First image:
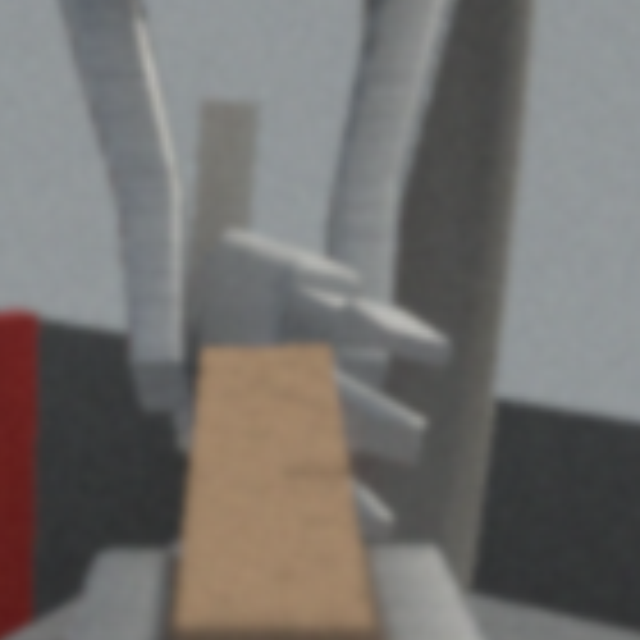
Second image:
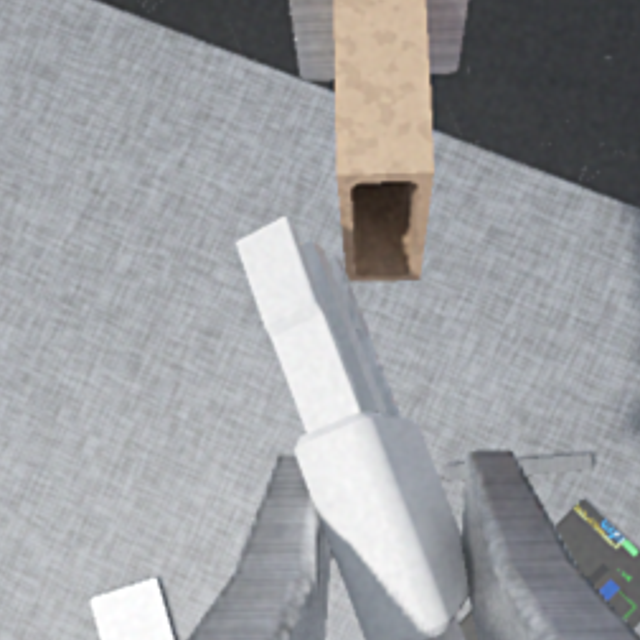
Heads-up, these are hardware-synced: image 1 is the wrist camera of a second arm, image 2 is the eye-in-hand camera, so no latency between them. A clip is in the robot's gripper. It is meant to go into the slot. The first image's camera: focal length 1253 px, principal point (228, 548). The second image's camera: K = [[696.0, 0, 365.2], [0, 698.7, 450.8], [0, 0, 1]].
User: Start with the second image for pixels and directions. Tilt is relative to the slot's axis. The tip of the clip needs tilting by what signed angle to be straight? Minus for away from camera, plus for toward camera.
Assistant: -7.0°

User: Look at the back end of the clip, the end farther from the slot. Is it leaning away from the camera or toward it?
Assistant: Away

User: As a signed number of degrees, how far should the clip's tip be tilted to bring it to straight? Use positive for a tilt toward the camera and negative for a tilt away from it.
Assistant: -7.0°

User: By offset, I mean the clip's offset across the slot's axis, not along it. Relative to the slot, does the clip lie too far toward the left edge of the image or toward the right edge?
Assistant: It lies too far toward the left edge.

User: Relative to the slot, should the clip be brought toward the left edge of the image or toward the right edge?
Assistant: It should be brought toward the right edge.

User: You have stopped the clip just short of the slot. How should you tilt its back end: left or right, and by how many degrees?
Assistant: Left, 19.8°

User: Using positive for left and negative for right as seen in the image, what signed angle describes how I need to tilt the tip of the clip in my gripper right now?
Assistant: -19.8°

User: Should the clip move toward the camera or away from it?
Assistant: away

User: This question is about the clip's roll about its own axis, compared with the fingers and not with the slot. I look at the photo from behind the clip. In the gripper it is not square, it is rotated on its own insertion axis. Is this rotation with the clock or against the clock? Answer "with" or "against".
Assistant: against

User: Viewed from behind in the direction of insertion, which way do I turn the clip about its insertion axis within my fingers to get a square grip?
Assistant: Clockwise

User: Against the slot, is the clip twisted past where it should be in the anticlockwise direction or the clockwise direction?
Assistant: anticlockwise

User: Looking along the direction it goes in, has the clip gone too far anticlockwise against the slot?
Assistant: Yes

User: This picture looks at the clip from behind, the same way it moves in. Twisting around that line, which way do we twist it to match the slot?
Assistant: Clockwise.
